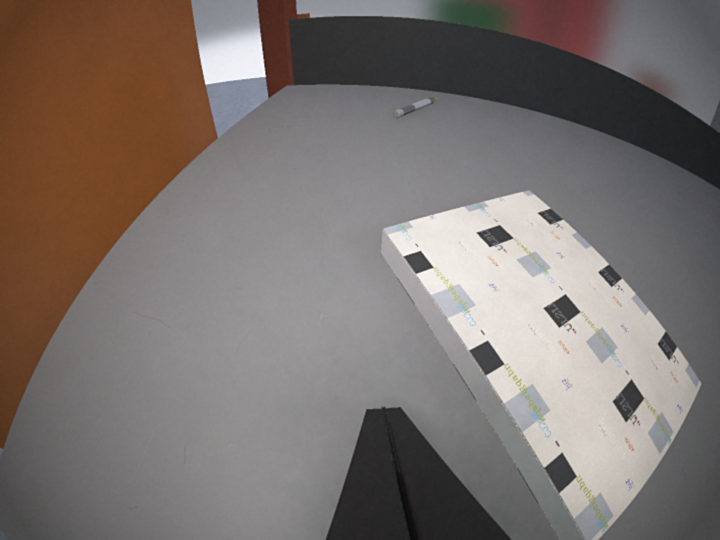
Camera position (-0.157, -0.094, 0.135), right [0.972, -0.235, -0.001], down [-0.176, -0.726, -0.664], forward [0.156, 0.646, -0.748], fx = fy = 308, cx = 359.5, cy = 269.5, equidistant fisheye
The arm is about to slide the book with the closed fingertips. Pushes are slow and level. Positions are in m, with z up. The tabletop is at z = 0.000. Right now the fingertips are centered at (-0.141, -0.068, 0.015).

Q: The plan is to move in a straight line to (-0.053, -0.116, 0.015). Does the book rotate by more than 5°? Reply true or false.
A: true

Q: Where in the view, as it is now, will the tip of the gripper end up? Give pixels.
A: (600, 443)

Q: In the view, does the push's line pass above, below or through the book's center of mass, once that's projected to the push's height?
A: Below it

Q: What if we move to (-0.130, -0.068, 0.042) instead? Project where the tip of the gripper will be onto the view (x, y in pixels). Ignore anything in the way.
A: (422, 391)

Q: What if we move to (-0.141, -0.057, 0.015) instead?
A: (376, 395)
